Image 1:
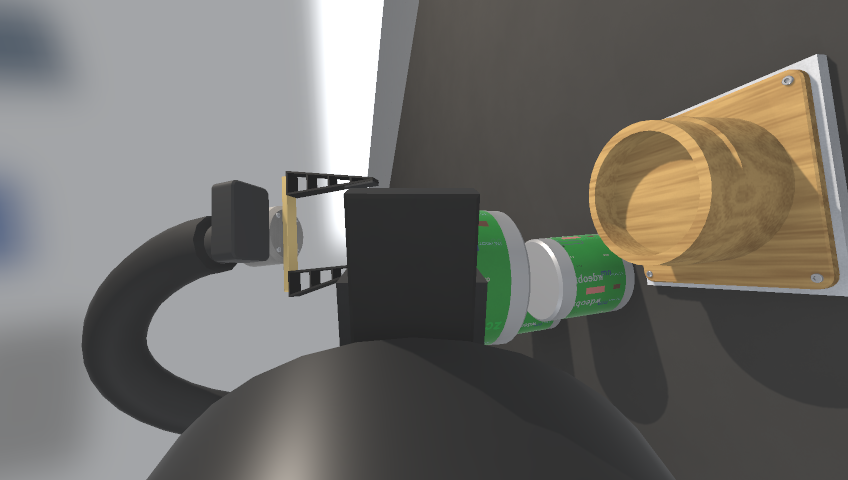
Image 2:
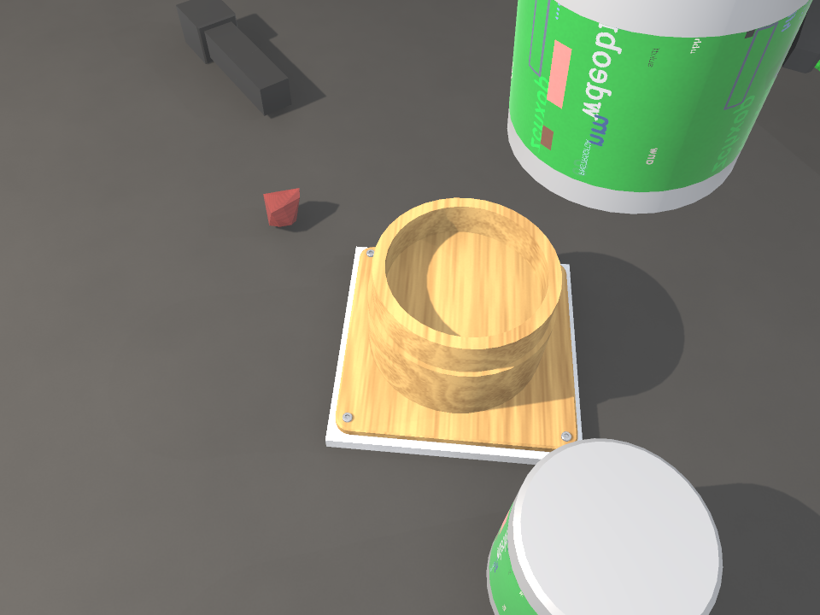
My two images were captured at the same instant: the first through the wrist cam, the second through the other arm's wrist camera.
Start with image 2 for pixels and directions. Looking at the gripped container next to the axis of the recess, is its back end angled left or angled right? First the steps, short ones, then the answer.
Leading end at [618, 135]
30 mm back along its center line: [642, 45]
If it were straight, that would be at [652, 45]
The difference has a component of 10.0 px left
At about 3.97 px/mm, that's 10.0 / 3.97 = 2.5 mm
Its back end leans asin(2.5 / 30) = 5° that way, so its leading end points right
So: left
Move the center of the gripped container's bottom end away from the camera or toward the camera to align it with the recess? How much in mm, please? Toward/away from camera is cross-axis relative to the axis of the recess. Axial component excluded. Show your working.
Image 2: leading end at [618, 135], recess at [467, 267]
Image 1: leading end at [497, 276], recess at [639, 194]
Let g be the gap along the axis, d the offset away from image 2's camera, and s the offset to the right in image 2
s ≈ 37.8 mm
In image 2 it looks 45.9 mm out along the axis: 0.62 g + 0.78 d - 0.09 s = 45.9
In image 1 it looks 62.0 mm out along the axis: 0.69 g - 0.72 d + 0.06 s = 62.0
Solving: g = 83.4 mm, d = -3.1 mm
So: 3.1 mm away
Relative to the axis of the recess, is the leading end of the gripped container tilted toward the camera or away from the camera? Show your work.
If it were straight, the gripped container would be seen about 52° from end-on
It's seen about 49° from end-on
Its back end leans 52 - 49 = 3° toward the camera, so its leading end points away from the camera
So: away
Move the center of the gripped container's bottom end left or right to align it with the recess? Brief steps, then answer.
Leading end at [618, 135], recess at [467, 267]
Gap along the axis ≈ 83.3 mm
Pushed straight in, it lands at [557, 297]
Its miss has a component of 94.8 px right
Scale that way ≈ 2.51 px/mm
Offset = 94.8 / 2.51 = 37.8 mm
So: left
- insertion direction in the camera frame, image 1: [0.96, -0.07, 0.28]
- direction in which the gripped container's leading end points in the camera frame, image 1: [0.96, 0.02, 0.26]
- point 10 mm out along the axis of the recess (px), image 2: [469, 251]
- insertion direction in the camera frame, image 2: [-0.04, 0.57, 0.82]
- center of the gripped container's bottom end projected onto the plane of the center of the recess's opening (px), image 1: [630, 261]
